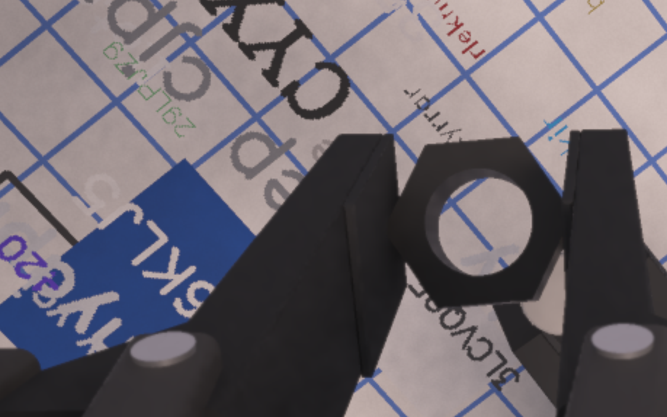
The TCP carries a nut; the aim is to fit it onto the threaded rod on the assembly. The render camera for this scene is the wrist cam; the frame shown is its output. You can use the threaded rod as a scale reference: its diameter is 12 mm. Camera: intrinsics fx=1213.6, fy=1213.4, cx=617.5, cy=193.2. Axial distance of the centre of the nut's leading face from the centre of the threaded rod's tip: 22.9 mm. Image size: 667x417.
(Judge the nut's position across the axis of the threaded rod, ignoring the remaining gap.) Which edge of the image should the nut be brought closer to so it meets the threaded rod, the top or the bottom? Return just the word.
bottom
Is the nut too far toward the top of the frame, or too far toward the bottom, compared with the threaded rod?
Too far toward the top
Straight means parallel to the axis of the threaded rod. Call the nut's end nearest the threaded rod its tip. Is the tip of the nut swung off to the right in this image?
No.
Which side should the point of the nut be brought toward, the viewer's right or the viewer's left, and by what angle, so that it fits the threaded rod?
The viewer's right, 2.3°
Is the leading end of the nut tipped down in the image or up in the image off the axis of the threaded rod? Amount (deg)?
1.5° down
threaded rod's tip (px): (559, 294)
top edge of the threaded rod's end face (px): (560, 254)
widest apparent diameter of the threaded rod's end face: 81 px
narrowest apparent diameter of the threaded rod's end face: 79 px
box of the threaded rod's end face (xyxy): [519, 254, 599, 334]
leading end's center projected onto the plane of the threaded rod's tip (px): (513, 235)
